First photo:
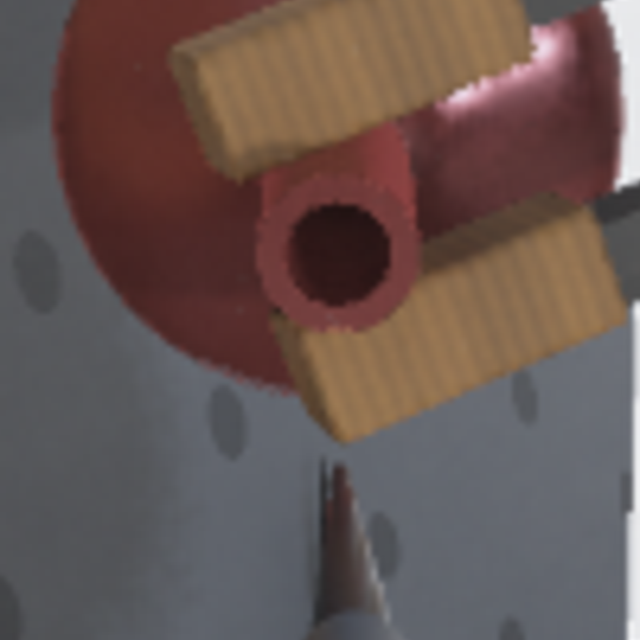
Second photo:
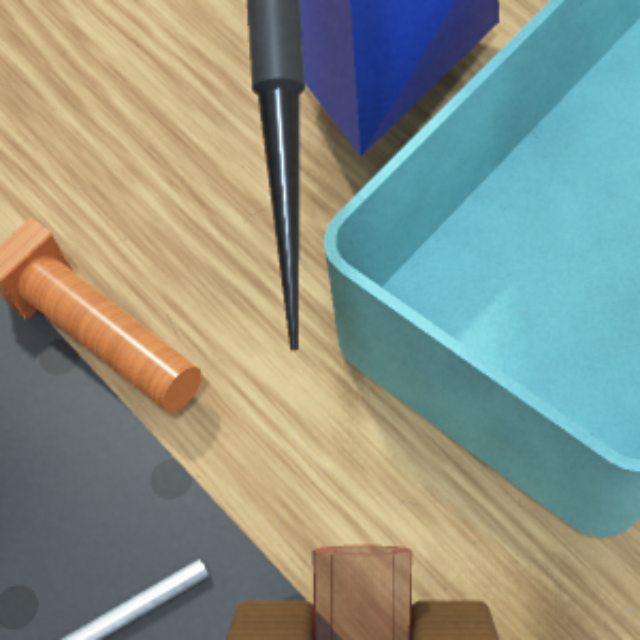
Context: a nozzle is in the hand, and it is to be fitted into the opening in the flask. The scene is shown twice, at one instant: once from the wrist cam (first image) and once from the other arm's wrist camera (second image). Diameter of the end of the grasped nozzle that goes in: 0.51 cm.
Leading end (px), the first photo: (339, 469)
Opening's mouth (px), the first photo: (338, 255)
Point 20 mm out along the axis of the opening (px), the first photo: (337, 323)
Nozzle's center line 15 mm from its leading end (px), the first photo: (345, 555)
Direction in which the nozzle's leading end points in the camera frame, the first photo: [-0.04, -0.38, 0.92]
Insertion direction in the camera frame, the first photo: [-0.01, -0.34, 0.94]
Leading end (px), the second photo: (294, 350)
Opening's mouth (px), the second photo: (362, 550)
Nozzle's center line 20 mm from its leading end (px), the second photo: (284, 182)
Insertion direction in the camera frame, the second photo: [0.00, 1.00, 0.06]
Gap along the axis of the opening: 24.2 mm
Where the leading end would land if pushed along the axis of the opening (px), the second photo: (295, 547)
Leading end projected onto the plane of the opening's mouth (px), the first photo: (340, 371)

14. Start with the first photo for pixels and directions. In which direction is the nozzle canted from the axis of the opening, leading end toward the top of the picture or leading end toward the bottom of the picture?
Up

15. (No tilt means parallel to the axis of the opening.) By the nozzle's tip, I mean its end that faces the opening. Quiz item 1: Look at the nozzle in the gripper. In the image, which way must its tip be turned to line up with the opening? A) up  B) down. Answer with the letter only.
B

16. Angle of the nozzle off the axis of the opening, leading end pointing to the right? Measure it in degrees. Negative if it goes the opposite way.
-2

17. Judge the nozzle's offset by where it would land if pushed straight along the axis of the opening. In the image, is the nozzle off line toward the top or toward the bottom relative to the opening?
Toward the bottom

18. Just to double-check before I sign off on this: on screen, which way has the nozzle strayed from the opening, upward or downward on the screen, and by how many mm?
Downward, 8.8 mm

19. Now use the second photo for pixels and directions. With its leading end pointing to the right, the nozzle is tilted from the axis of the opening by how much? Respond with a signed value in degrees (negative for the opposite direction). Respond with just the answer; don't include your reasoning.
3

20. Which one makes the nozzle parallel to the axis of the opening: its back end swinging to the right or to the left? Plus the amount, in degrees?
3° right

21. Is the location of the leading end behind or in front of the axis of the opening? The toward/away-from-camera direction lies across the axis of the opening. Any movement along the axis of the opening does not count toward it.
Behind
